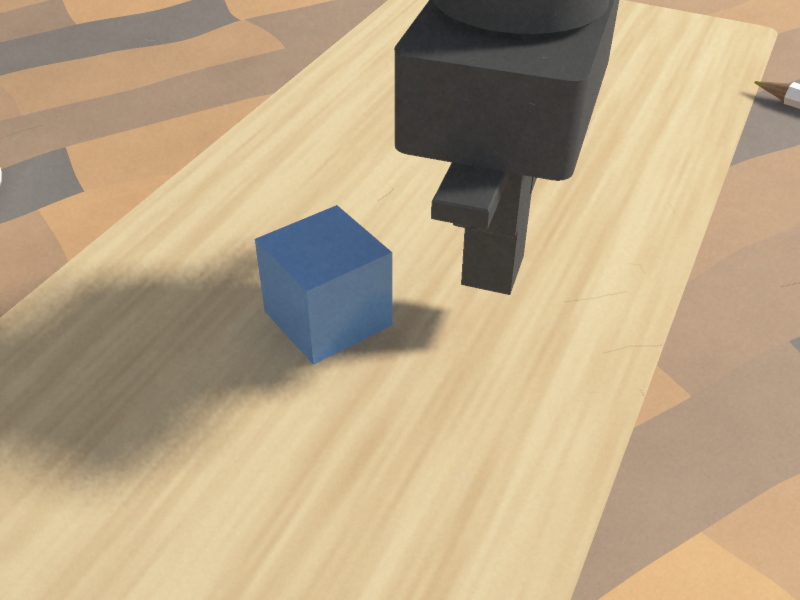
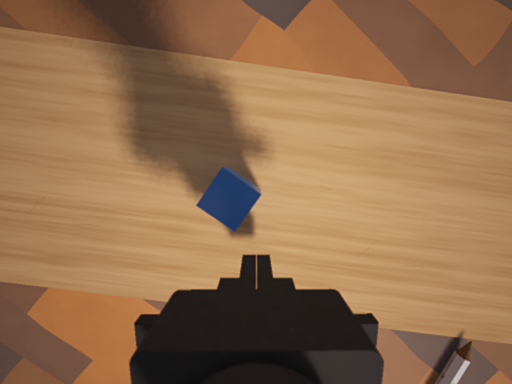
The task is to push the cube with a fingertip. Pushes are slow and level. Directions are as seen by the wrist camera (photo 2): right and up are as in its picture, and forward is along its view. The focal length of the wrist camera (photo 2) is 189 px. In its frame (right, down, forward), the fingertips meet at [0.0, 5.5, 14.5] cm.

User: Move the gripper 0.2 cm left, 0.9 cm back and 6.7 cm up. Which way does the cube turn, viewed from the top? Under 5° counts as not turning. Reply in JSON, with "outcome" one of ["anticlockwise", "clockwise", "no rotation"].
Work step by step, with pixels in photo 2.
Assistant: The push goes from [256, 264] to [253, 175].
In photo 2, it goes mostly up.
The center of mass is at [231, 196].
The push's line passes right of the center of mass.
Pushing up, right of the center of mass, turns it counterclockwise.
Answer: {"outcome": "anticlockwise"}

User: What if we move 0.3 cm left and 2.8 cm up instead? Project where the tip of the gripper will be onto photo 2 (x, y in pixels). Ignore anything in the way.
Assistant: [251, 227]

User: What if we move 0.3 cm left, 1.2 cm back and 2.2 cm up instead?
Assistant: [252, 239]
